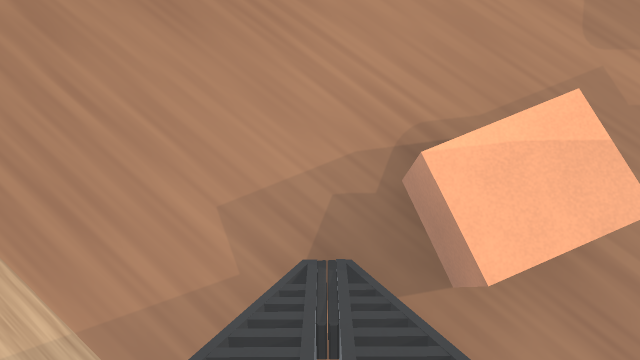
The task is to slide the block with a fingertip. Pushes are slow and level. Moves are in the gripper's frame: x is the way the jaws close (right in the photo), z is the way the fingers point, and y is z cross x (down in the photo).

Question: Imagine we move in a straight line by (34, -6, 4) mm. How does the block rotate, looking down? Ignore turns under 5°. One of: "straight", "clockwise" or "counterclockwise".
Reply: counterclockwise

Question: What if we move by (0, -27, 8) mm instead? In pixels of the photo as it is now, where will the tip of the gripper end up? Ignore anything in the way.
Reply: (325, 163)

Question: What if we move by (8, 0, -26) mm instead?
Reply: (368, 349)

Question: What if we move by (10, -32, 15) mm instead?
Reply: (365, 137)
